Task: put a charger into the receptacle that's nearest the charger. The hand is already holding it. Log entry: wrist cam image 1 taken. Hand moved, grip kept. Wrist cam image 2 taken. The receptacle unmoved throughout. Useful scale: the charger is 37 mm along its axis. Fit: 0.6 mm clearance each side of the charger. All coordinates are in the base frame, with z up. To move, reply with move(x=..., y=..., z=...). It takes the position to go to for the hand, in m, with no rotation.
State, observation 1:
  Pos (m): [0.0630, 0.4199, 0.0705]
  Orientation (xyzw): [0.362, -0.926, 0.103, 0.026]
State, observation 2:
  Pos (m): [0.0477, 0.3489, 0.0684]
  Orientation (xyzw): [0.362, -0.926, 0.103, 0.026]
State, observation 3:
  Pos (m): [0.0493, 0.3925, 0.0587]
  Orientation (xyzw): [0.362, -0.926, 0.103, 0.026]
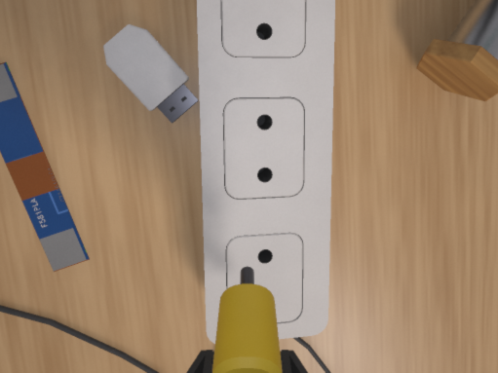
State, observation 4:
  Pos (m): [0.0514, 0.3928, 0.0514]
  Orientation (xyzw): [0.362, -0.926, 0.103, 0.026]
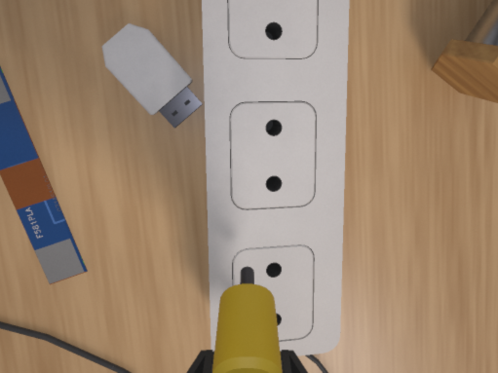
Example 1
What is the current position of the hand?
[0.0514, 0.3928, 0.0514]
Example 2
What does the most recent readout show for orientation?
[0.362, -0.926, 0.103, 0.026]
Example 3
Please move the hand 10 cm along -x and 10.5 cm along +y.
move(x=-0.0486, y=0.4978, z=0.0514)
